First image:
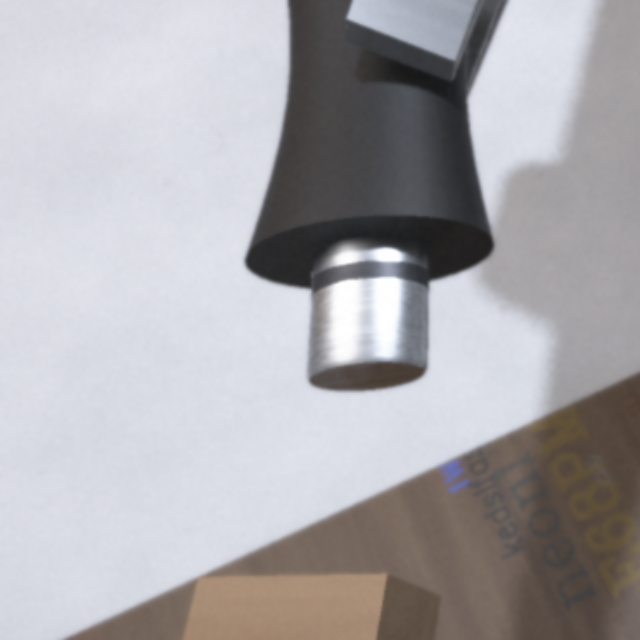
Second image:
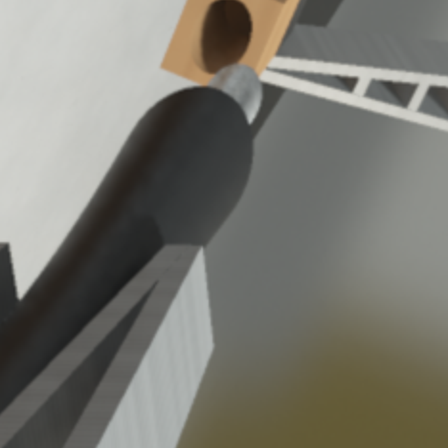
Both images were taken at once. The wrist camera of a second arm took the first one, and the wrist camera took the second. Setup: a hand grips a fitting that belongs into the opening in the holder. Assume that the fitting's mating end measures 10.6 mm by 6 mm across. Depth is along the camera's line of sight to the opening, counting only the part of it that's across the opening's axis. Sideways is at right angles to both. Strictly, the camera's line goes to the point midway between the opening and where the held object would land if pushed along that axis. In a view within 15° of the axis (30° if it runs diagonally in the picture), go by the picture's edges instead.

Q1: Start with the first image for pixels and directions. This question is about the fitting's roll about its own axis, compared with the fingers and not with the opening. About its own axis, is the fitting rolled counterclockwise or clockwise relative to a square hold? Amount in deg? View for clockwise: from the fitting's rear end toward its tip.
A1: Clockwise, 29°

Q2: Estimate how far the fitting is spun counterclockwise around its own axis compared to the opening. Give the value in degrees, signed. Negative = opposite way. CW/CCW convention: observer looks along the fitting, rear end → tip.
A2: -2

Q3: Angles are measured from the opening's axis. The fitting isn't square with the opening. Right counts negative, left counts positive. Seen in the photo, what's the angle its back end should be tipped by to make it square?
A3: -7°

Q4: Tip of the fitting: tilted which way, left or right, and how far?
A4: 7° to the right

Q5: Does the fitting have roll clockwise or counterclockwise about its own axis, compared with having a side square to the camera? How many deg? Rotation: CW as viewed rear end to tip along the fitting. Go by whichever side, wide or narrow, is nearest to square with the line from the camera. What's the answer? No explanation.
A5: Clockwise, 28°

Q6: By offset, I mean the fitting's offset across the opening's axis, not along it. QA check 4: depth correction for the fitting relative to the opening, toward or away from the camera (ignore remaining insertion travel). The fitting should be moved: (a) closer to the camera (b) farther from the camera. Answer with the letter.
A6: b
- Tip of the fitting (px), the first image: [367, 377]
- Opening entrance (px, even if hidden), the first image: [328, 587]
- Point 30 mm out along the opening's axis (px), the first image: [385, 293]
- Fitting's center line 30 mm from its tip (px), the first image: [377, 112]
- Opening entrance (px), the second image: [221, 36]
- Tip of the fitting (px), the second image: [232, 98]
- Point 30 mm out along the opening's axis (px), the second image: [113, 158]
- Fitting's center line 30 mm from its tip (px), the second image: [95, 303]
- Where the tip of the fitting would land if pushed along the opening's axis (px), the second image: [280, 34]
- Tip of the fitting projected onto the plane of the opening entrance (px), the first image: [329, 572]

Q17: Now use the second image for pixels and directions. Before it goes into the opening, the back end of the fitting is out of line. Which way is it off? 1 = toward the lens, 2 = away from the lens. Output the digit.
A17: 2

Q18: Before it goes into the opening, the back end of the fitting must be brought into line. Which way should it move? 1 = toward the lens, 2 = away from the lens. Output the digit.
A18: 1
